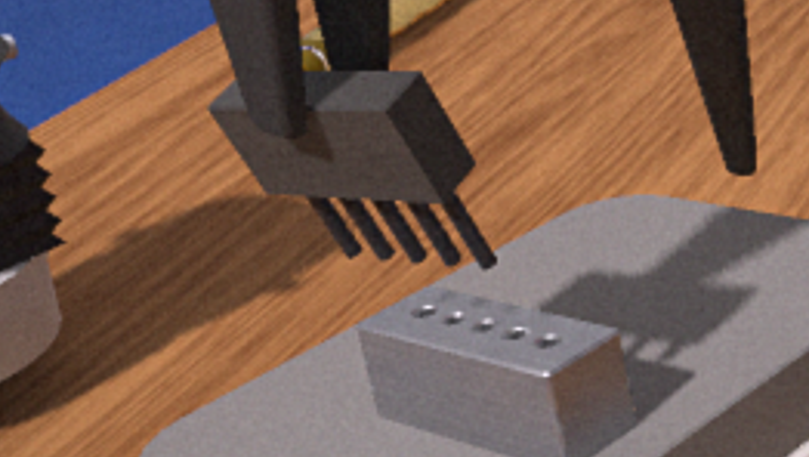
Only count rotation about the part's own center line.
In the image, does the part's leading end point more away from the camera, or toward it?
Away
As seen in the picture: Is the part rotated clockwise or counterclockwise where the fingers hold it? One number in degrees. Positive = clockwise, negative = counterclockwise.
-5
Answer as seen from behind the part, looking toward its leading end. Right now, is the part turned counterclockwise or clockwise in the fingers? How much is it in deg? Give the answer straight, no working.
Counterclockwise, 5 degrees
